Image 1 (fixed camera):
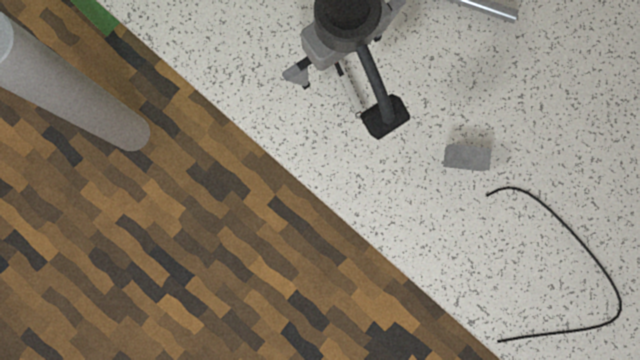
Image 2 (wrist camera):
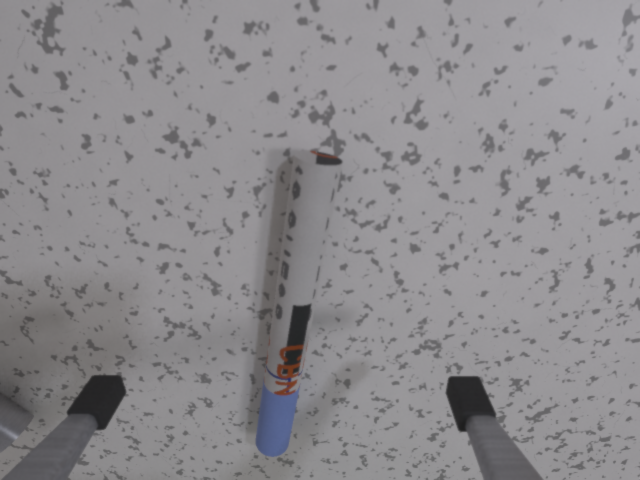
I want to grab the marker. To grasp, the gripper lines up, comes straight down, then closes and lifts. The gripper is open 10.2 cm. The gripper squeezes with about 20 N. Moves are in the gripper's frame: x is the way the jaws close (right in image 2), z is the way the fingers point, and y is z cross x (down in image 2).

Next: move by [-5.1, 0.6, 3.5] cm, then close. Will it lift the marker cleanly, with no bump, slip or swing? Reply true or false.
false

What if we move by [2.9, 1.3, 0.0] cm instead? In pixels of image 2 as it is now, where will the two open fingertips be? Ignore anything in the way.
[221, 411] and [532, 413]

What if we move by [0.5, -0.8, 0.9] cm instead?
[146, 344] and [456, 344]

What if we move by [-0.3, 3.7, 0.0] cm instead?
[141, 457] and [425, 459]

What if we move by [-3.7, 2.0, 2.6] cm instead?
[74, 371] and [327, 371]
